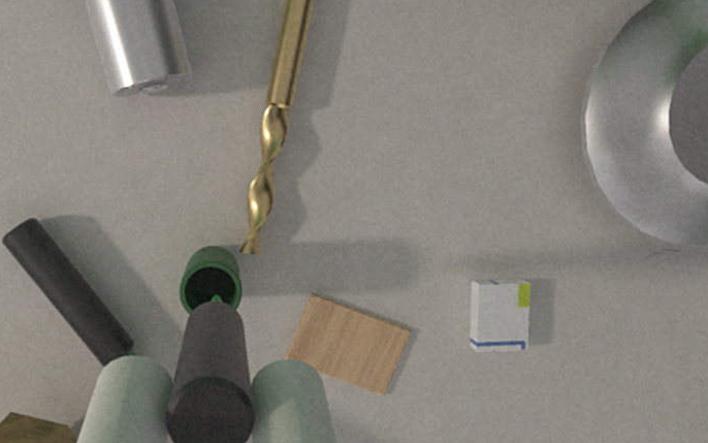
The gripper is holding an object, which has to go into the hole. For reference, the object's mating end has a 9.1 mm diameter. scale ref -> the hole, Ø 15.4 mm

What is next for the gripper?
It's lined up and straight, so push it straight in.
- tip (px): x=216, y=298
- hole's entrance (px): x=210, y=292
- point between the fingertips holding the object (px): x=212, y=389
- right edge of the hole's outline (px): x=236, y=292
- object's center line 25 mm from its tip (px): x=215, y=319
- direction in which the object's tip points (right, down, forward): [-0.07, -0.17, 0.98]
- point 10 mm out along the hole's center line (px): x=209, y=299
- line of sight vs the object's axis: 12 degrees
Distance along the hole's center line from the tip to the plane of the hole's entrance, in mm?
Hard to tell from nearly end-on: about 6 to 26 mm. A side view would help.
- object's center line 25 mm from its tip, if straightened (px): x=215, y=319
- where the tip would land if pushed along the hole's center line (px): x=216, y=292
